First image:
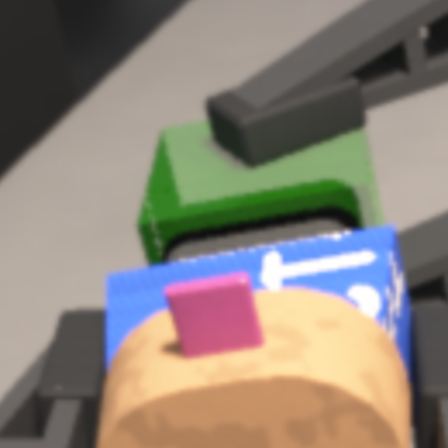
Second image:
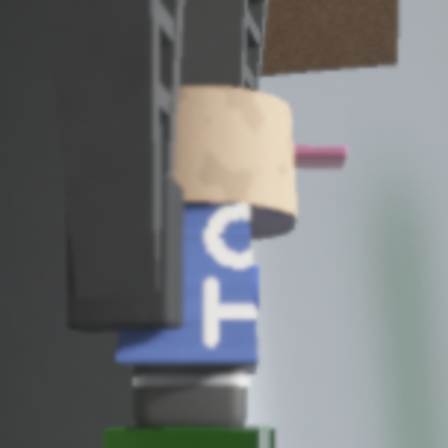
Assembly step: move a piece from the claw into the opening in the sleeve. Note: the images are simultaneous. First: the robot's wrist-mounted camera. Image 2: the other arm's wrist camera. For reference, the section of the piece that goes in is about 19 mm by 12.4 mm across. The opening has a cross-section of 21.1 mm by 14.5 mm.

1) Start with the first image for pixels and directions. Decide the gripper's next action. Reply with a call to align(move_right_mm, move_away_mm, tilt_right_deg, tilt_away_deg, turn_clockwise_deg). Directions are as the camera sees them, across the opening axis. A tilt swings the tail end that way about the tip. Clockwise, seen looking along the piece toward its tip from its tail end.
align(0.3, -0.2, 0, 0, 0)
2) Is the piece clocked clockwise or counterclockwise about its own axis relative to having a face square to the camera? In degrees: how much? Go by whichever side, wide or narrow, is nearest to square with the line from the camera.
Counterclockwise, 15 deg
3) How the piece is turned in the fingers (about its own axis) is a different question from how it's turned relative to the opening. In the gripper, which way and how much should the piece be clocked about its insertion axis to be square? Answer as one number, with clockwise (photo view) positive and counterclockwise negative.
11°
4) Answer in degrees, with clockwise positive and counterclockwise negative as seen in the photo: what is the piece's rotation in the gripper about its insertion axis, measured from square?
-11°
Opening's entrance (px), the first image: (269, 279)
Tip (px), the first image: (265, 281)
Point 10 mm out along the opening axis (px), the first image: (266, 328)
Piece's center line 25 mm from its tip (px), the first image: (256, 418)
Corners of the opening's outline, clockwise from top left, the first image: (155, 236), (355, 200), (379, 320), (188, 352)
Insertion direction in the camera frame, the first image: [-0.02, -0.50, 0.86]
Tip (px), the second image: (193, 425)
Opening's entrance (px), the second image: (193, 427)
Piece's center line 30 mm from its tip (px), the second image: (193, 166)
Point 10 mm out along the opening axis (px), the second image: (193, 339)
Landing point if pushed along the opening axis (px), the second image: (193, 426)
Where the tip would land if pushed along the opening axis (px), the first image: (265, 280)
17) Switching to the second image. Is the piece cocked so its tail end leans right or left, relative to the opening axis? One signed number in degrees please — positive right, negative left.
0
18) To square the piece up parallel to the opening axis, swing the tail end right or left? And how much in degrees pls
0 deg
